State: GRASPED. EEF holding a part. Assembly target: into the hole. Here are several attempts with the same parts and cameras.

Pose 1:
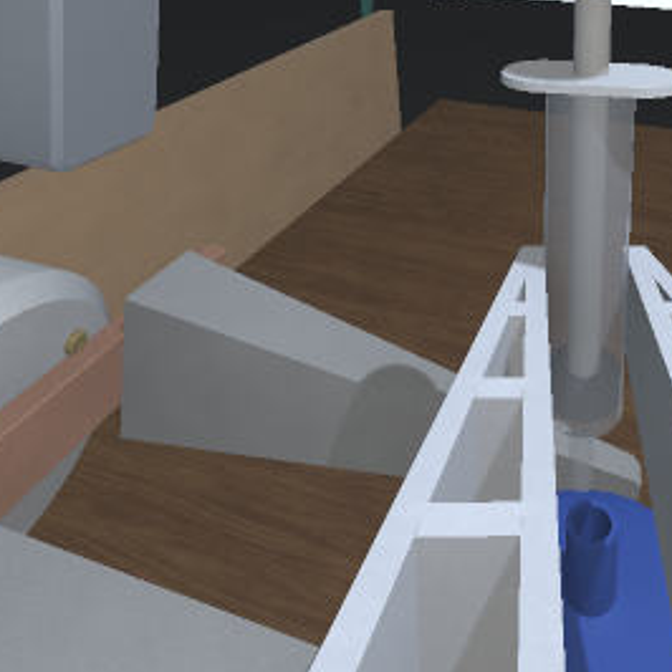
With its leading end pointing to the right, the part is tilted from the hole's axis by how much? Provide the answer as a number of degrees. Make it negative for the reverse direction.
0
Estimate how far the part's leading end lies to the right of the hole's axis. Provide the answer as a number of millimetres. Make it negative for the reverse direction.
-2.4
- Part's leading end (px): (580,484)
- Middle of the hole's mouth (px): (592,523)

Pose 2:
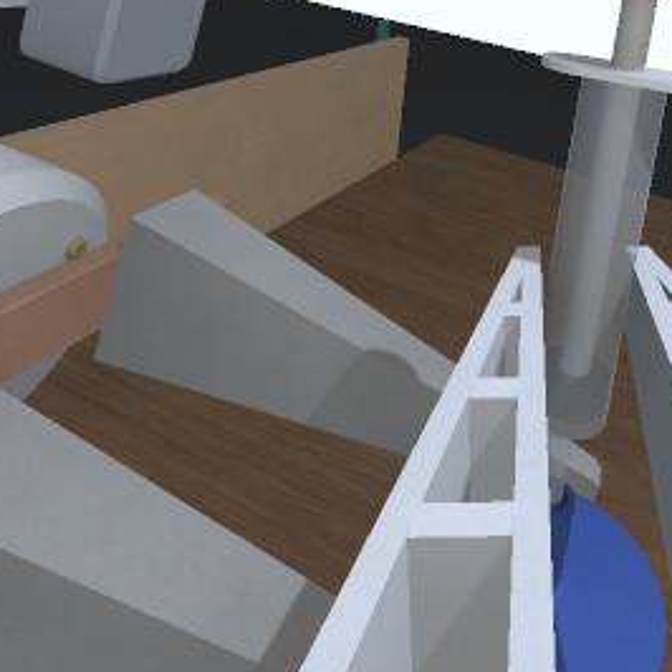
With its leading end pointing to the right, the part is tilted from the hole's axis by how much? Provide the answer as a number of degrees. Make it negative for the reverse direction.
0
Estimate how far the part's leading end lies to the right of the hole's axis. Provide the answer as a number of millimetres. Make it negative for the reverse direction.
+0.3
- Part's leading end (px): (550,495)
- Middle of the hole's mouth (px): (549,495)

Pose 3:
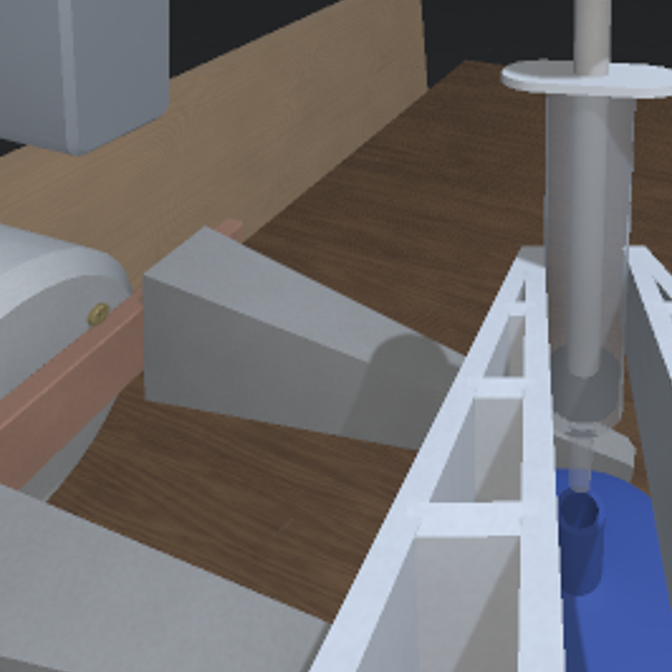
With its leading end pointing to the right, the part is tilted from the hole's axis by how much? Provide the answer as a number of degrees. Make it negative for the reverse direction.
0
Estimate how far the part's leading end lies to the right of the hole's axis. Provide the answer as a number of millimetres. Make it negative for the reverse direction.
-0.1
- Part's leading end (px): (580,484)
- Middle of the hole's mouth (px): (579,509)

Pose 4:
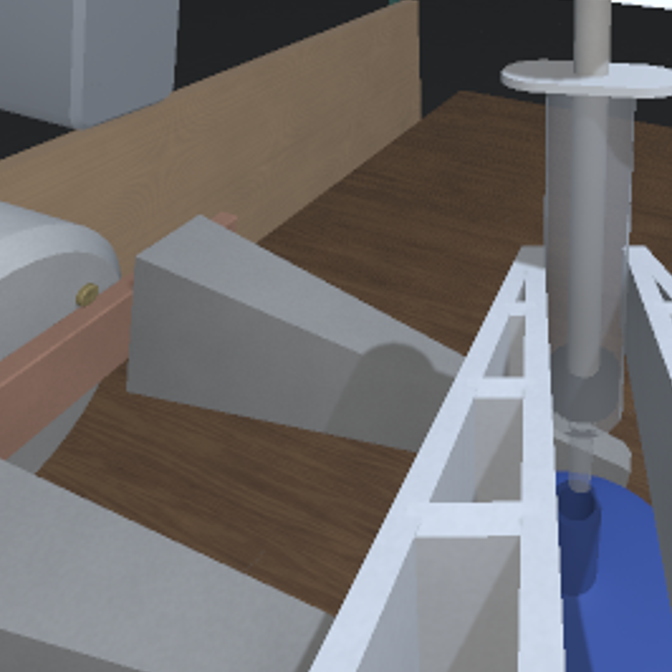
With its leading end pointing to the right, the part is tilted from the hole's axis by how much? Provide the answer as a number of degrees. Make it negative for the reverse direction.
+2
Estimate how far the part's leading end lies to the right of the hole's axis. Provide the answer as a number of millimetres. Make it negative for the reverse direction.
+0.5
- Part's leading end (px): (580,484)
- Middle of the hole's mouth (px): (575,502)

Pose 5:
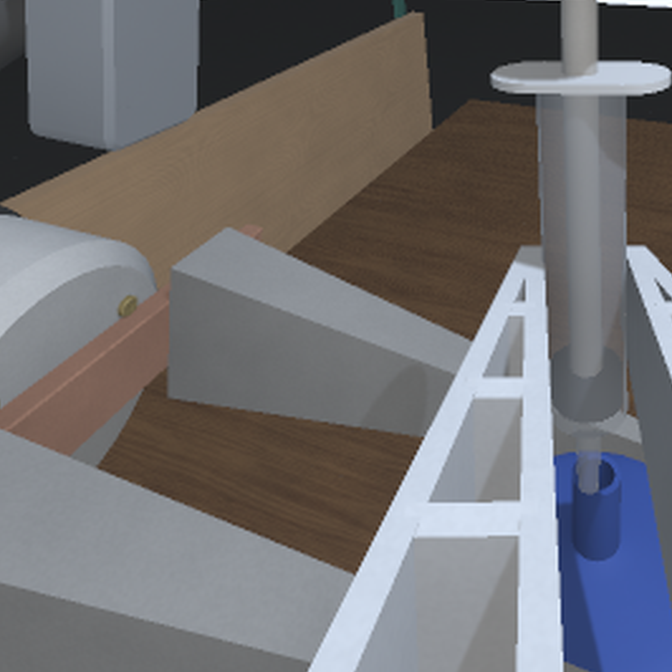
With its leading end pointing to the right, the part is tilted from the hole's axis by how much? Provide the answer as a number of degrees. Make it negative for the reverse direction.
+1
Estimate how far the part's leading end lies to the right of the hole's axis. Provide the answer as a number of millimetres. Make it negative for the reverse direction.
-1.4
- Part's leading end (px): (588,485)
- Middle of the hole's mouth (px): (596,473)

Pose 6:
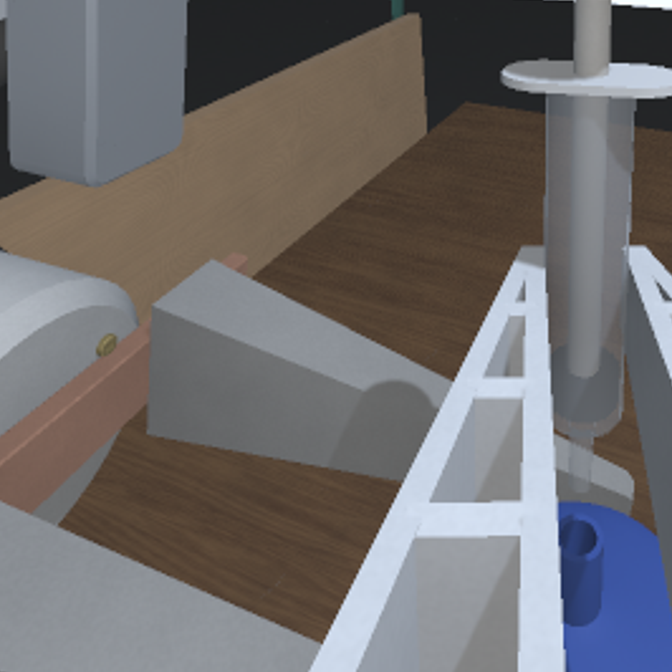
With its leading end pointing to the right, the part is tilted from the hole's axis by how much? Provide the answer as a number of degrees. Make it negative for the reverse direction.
0
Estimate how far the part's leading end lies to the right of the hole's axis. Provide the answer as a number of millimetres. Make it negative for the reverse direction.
0.0
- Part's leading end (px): (580,484)
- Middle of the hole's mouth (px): (578,537)

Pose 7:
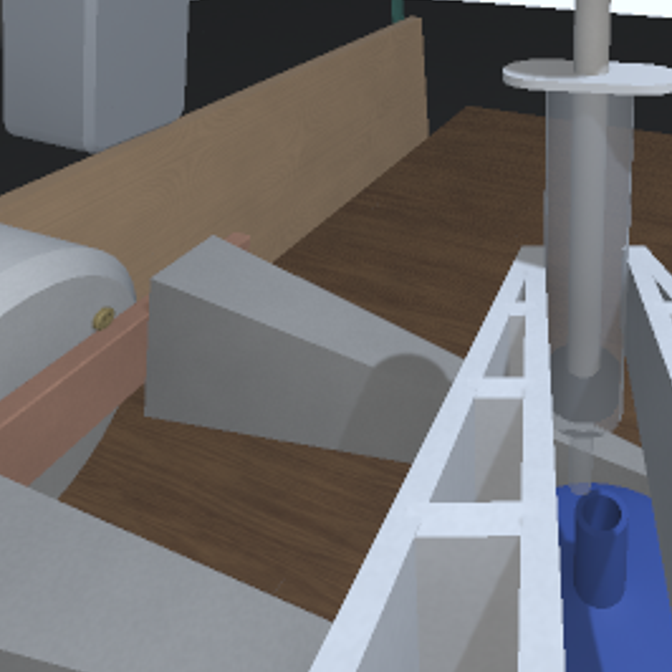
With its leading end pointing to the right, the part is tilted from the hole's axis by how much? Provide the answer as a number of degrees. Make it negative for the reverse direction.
0
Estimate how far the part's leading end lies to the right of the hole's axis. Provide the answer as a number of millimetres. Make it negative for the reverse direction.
-4.0
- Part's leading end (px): (580,486)
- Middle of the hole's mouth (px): (601,512)

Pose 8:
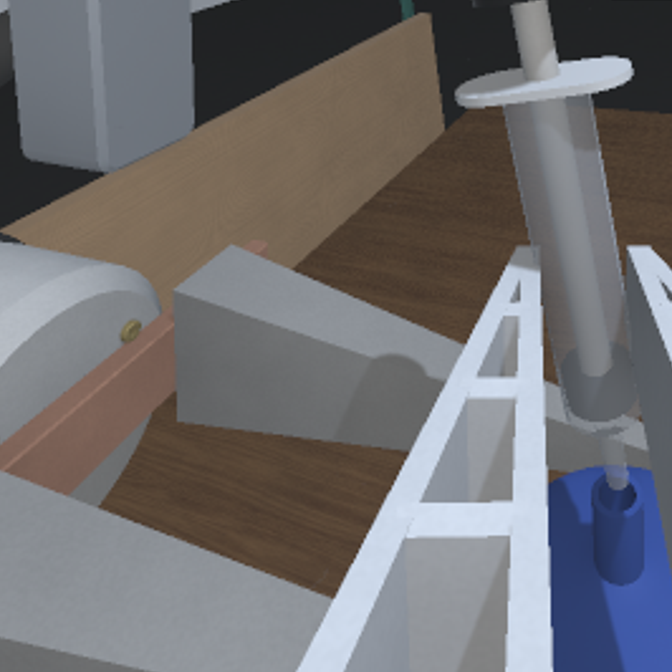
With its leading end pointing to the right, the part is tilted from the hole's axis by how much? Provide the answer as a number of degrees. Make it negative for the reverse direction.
+7
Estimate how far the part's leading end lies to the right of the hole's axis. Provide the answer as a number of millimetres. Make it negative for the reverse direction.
+0.3
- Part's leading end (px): (618,481)
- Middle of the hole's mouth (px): (617,494)
